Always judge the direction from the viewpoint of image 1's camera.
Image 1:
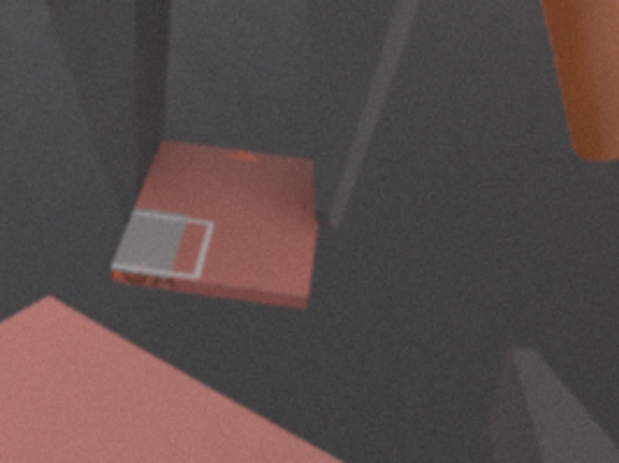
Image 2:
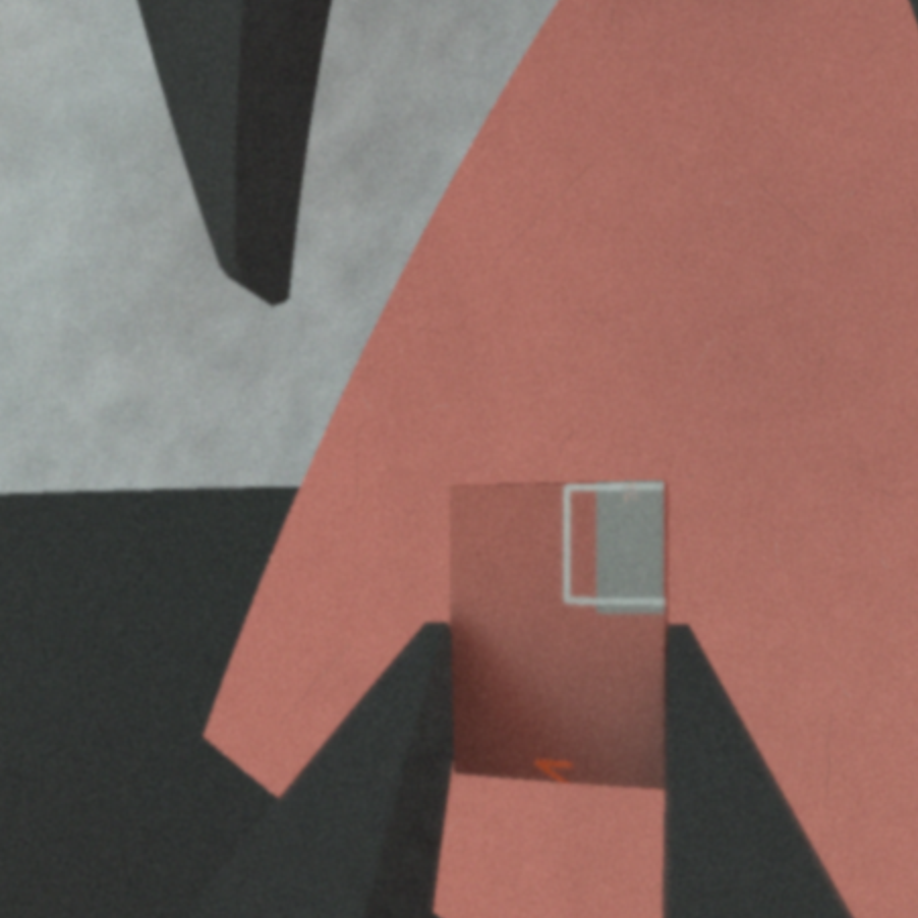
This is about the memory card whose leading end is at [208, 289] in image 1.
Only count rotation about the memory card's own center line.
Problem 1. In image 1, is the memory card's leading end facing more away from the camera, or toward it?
toward
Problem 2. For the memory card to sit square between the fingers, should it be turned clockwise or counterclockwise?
counterclockwise
